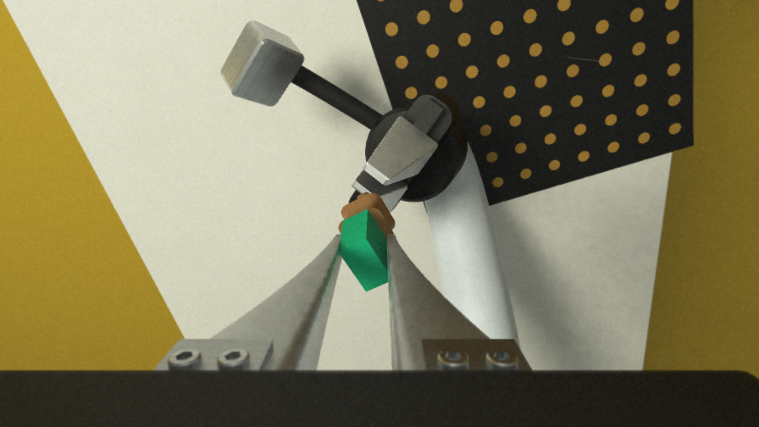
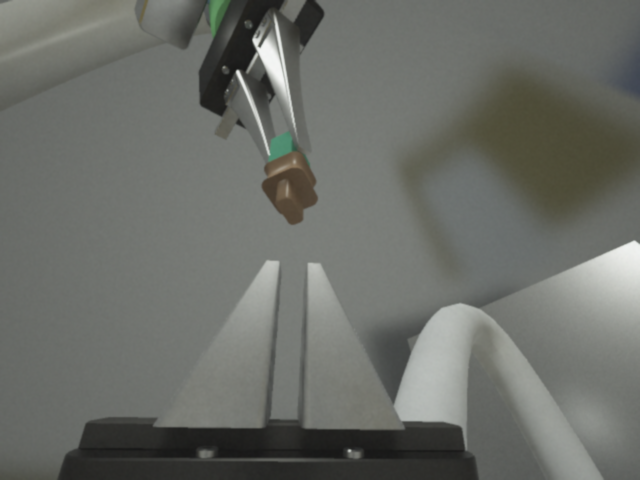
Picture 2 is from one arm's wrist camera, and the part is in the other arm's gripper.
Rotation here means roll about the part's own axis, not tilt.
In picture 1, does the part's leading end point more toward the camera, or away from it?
Away
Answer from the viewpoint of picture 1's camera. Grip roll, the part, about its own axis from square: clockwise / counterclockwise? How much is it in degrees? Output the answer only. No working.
28° counterclockwise
